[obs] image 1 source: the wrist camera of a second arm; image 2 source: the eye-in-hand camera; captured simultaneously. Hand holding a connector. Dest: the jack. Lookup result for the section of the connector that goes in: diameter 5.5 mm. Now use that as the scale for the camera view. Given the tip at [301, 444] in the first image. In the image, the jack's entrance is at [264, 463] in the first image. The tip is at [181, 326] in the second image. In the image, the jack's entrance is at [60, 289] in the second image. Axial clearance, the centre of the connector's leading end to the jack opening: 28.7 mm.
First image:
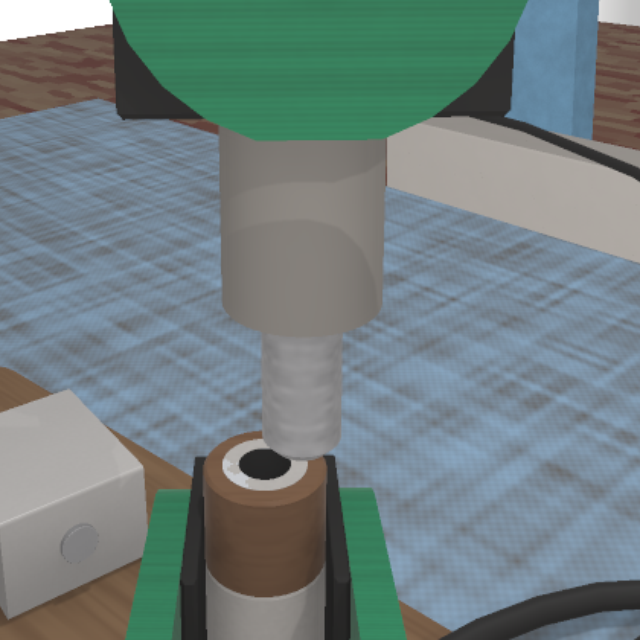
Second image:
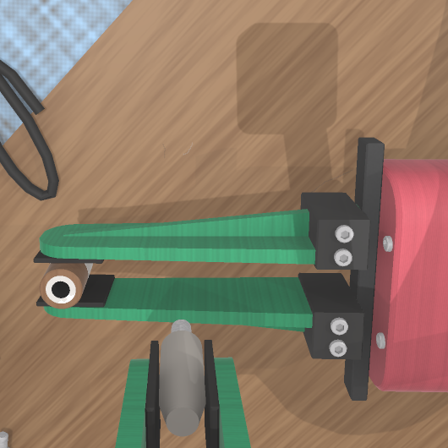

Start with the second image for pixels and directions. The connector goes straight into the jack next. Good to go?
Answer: No. Shift the connector 38.0 mm to the left and 11.5 mm away from the viewer. Then guide it straight in.
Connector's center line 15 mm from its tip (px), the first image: [302, 243]
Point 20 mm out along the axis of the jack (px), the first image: [264, 304]
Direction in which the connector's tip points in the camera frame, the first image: [0.00, 0.97, 0.24]
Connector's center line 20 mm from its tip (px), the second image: [181, 370]
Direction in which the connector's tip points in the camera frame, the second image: [-0.02, -0.20, 0.98]
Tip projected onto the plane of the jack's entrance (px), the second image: [180, 281]
